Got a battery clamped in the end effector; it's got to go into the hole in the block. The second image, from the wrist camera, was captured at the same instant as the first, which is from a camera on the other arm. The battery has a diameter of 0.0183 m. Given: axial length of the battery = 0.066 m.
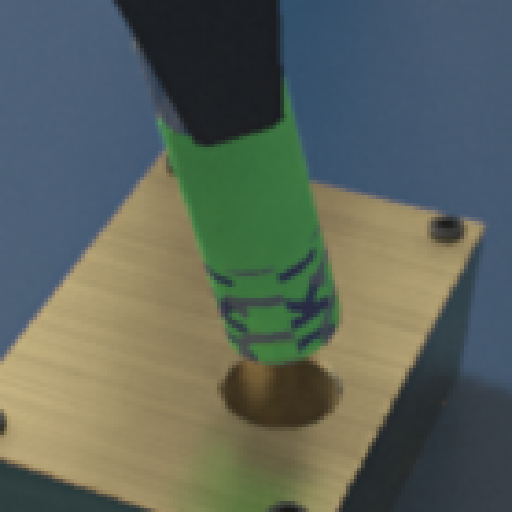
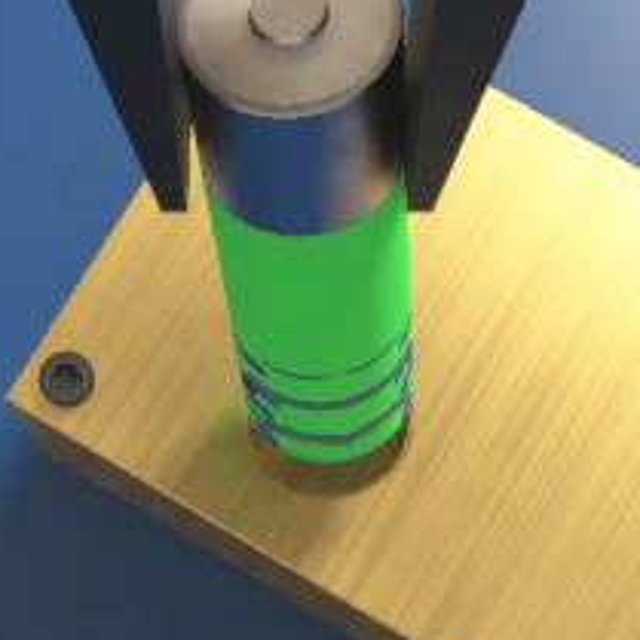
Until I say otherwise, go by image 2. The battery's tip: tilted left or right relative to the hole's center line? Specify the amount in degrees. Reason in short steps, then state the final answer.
Tip at [328, 388]
50 mm back along its center line: [300, 127]
If it were straight, that would be at [338, 265]
The difference has a component of 37.2 px left
At about 11.78 px/mm, that's 37.2 / 11.78 = 3.2 mm
Its upper end leans asin(3.2 / 50) = 4° that way, so its tip points right
Answer: Right, 4°

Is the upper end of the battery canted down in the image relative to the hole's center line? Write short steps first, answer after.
Tip at [328, 388]
50 mm back along its center line: [300, 127]
If it were straight, that would be at [338, 265]
The difference has a component of 145.0 px up in the image
At about 11.28 px/mm, that's 145.0 / 11.28 = 12.9 mm
Its upper end leans asin(12.9 / 50) = 15° that way, so its tip points down in the image
Answer: No

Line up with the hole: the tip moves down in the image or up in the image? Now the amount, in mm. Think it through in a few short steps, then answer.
Tip at [328, 388], hole at [328, 414]
Gap along the axis ≈ 13.8 mm
Pushed straight in, it lands at [326, 413]
Its miss has a component of 0.9 px up in the image
Scale that way ≈ 8.46 px/mm
Offset = 0.9 / 8.46 = 0.1 mm
Answer: Down, 0.1 mm
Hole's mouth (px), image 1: [279, 387]
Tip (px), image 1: [283, 322]
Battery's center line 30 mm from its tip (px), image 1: [244, 182]
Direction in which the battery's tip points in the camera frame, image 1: [0.29, 0.63, 0.71]
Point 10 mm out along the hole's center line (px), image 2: [329, 396]
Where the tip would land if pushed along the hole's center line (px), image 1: [279, 387]
